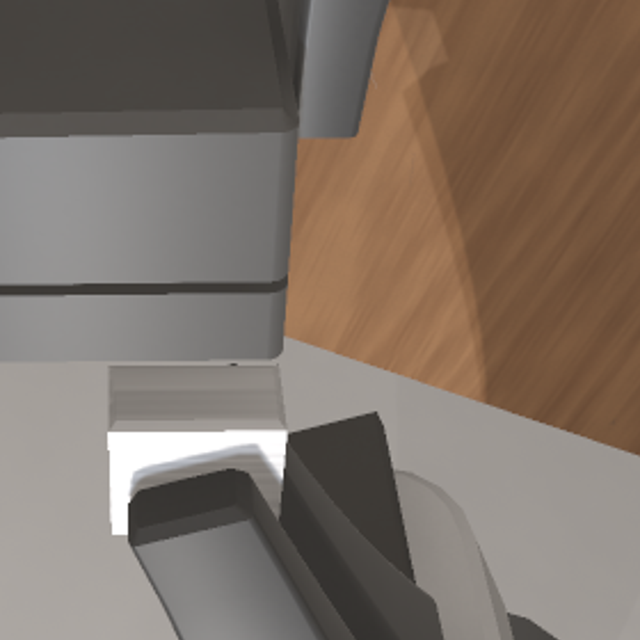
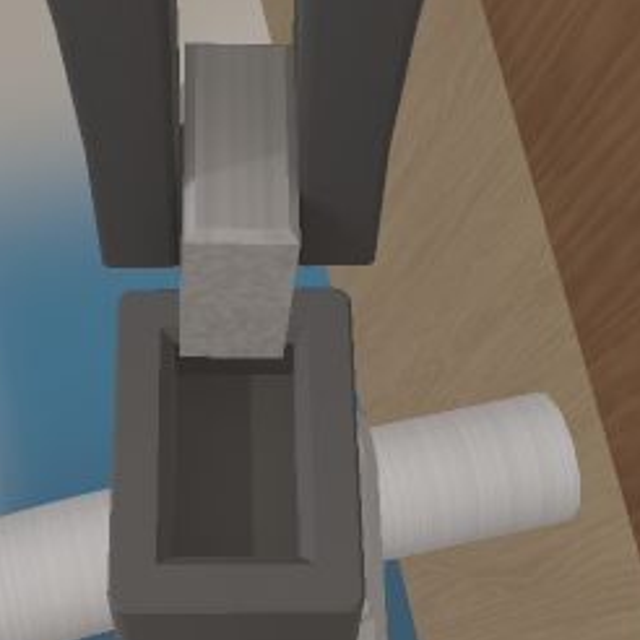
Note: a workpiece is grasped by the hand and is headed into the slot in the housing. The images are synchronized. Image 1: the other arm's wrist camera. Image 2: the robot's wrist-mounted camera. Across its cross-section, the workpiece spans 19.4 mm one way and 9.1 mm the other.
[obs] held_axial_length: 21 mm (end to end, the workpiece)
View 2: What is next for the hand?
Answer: Swing the workpiece's rear end 3.0° to the left, pivoting on its leading end. Move the workpiece 9 mm nearer to the camera. Then guide it straight in.

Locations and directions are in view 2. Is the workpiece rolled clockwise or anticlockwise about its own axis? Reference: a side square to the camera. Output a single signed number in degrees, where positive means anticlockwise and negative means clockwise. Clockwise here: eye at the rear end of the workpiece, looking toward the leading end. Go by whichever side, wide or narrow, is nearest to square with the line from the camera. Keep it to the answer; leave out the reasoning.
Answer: +4.6
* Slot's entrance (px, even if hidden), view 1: (107, 277)
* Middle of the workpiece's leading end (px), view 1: (195, 392)
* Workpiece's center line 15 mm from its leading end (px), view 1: (193, 473)
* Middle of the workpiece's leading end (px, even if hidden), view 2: (229, 266)
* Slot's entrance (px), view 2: (234, 440)
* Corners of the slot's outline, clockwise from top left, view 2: (172, 337), (295, 336), (301, 551), (170, 551)
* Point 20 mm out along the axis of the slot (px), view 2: (233, 346)
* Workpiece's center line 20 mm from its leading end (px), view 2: (240, 143)
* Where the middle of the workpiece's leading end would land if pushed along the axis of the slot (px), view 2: (231, 354)
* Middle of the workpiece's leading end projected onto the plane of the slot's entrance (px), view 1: (197, 277)
